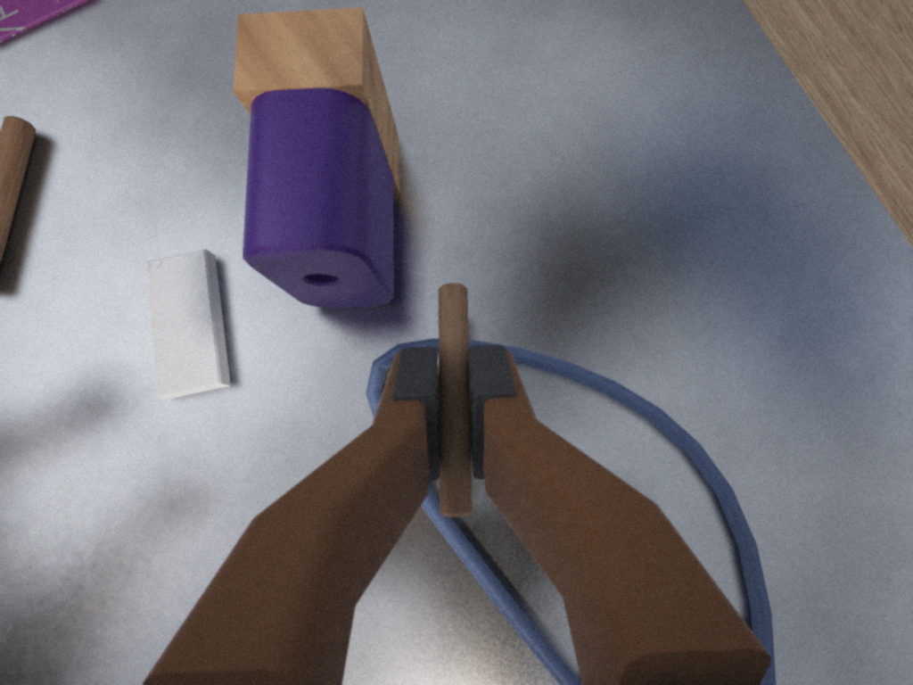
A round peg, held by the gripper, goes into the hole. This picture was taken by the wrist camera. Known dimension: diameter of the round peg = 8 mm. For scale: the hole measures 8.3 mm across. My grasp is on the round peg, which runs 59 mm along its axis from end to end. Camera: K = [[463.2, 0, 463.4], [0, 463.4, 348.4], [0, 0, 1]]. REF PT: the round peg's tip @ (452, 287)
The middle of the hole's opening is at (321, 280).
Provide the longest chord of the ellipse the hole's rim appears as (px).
34 px
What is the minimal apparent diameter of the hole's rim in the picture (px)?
10 px
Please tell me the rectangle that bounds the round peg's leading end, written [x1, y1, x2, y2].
[441, 282, 464, 291]
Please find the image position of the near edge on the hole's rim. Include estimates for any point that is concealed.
(319, 274)
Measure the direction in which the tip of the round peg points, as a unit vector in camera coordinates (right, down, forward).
[-0.02, -0.97, 0.22]
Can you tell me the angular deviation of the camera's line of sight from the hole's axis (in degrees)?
72 degrees
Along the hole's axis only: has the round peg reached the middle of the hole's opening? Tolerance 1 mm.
Yes
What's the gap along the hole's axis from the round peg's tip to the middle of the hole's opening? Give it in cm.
0.0 cm
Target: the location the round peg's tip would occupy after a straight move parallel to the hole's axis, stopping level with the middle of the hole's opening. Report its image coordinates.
(452, 285)
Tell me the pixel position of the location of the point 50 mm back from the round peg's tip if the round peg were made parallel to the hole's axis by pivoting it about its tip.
(457, 475)
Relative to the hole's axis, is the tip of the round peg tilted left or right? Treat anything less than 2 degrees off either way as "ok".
ok
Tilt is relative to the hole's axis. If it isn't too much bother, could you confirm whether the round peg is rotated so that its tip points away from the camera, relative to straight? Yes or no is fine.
Yes
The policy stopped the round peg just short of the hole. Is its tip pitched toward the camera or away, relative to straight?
Its tip is pitched away from the camera.
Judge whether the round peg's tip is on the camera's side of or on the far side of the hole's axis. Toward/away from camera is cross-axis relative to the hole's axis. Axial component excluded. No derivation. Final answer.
Far side
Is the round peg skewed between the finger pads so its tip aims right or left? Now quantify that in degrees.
Right, 1 degree
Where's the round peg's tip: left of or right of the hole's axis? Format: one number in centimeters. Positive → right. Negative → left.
+3.4
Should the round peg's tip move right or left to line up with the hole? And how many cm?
Left, 3.4 cm
